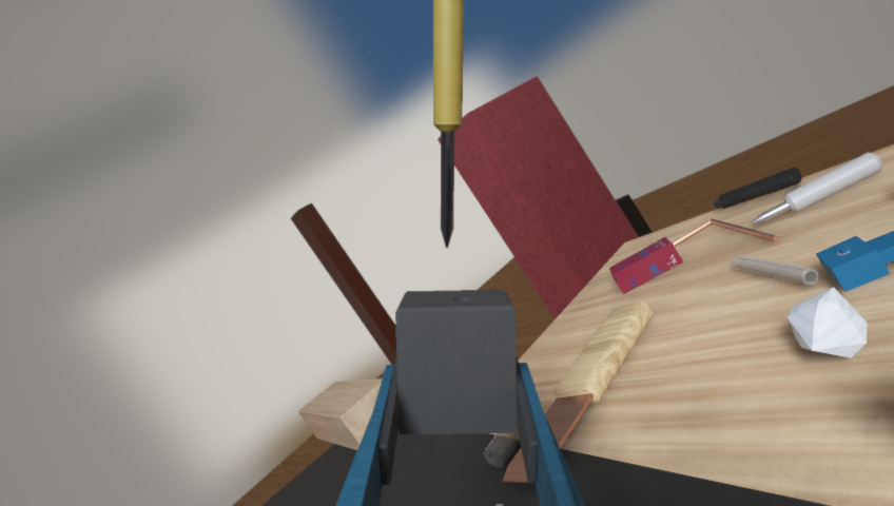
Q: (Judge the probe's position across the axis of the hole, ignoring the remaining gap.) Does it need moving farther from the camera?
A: No.

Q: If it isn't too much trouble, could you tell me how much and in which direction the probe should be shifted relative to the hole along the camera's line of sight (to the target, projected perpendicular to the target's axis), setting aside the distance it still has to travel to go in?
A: 43.0 mm toward the camera

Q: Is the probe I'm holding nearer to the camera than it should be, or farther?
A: It's farther than it should be.

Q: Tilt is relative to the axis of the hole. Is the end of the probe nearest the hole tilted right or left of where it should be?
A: left

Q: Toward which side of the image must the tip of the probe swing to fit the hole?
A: Right

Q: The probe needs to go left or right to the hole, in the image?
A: Right

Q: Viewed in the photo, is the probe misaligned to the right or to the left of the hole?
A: Left

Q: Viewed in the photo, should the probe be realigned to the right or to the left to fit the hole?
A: Right

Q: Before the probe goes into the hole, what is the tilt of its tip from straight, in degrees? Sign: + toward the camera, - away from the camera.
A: -7.7°

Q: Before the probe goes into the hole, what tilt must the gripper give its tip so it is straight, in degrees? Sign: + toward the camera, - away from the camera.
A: +7.7°

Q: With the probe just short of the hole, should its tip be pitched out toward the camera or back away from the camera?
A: Out toward the camera
